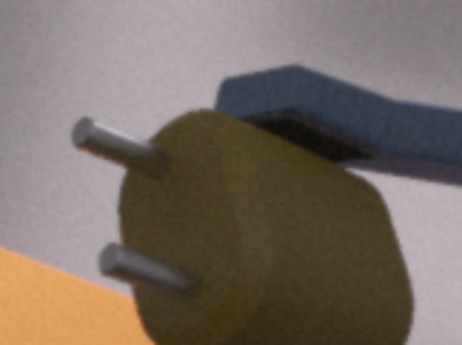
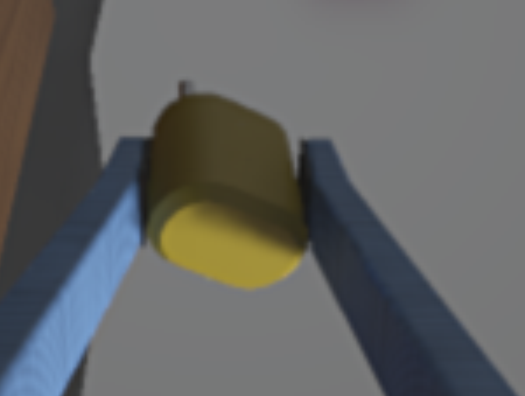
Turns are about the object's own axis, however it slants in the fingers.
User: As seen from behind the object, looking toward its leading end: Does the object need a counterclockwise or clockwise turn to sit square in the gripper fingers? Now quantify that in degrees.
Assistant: Counterclockwise, 30°

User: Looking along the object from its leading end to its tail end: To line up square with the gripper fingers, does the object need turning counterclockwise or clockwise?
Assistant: Clockwise

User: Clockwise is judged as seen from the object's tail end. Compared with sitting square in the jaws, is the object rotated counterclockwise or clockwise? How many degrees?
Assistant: Clockwise, 30°
